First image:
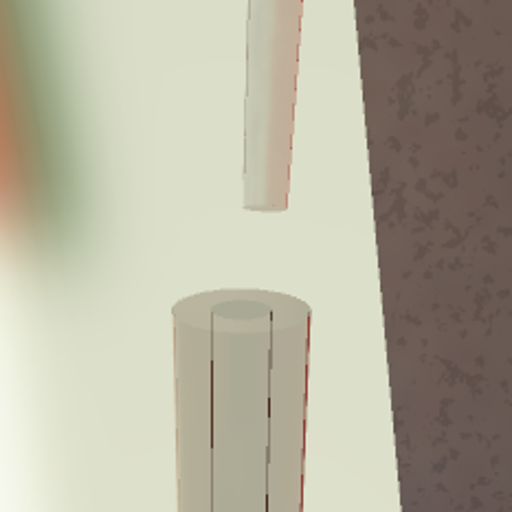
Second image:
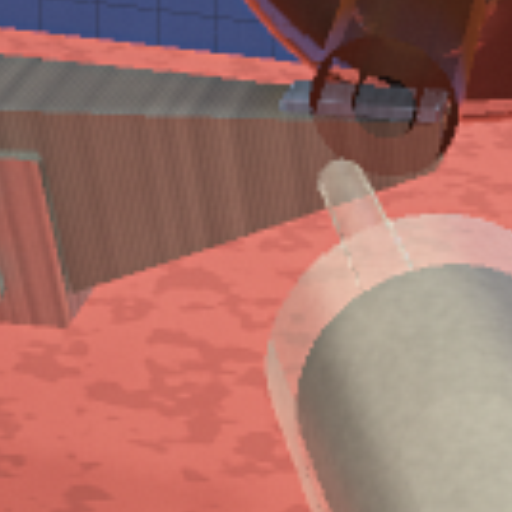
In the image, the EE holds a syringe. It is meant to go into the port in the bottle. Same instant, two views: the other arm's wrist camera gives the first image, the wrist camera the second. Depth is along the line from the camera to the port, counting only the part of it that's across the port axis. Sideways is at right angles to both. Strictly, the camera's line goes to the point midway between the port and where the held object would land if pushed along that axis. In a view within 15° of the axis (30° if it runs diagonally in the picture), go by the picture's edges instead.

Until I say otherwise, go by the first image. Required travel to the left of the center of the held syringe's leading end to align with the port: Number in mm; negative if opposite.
1.6

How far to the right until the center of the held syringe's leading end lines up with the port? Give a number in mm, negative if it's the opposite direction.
-1.6

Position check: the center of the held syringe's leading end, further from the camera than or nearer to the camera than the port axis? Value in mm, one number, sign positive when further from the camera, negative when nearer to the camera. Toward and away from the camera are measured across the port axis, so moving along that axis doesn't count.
-2.0

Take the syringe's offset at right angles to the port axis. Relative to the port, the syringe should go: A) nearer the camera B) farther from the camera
B

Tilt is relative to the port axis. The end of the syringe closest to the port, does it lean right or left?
It leans left.

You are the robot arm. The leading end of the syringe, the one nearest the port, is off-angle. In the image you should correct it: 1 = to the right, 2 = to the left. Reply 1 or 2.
1

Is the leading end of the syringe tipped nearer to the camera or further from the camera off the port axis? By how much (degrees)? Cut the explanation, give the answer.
Nearer, 21°

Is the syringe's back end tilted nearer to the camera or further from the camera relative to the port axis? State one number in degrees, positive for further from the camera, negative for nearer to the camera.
21
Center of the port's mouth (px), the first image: [241, 309]
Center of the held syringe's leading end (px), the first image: [264, 208]
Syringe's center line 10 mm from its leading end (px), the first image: [272, 56]
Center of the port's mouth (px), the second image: [384, 107]
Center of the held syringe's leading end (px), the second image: [341, 180]
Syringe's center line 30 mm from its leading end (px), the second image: [455, 426]
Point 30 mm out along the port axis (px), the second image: [318, 330]
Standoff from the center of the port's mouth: 7.9 mm
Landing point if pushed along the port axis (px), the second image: [357, 128]
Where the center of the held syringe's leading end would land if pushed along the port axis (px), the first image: [262, 318]
